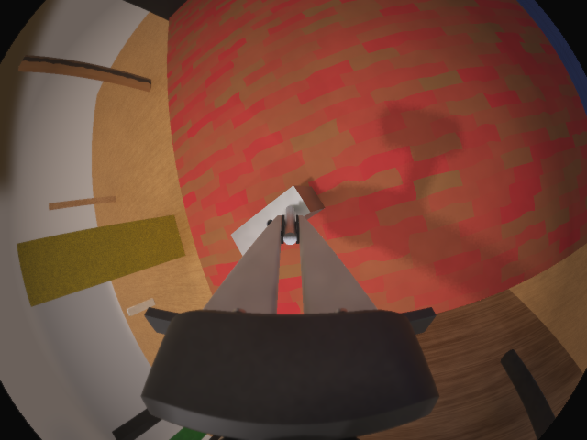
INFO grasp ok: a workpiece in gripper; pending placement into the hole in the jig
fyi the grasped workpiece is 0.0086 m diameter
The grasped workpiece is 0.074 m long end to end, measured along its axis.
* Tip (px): [290, 209]
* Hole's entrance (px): [270, 224]
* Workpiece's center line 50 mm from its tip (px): [290, 226]
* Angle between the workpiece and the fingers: 10.1°
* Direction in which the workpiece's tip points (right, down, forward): [0.00, -0.30, 0.95]
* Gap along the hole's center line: 2.0 mm
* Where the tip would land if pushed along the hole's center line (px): [291, 209]
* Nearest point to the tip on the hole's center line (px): [269, 224]
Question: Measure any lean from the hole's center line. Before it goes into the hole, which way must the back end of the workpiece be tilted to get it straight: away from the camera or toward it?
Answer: The back end must be tilted 20.9° away from the camera.
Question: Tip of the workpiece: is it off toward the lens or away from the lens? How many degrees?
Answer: Away from the lens, 20.9°
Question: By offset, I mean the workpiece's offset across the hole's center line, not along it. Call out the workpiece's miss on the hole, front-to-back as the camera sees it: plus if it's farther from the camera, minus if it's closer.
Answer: -27.1 mm
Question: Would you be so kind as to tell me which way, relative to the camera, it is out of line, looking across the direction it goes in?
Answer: Toward the camera
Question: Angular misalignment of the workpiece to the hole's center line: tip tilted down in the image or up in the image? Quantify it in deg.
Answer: Up, 15.2°
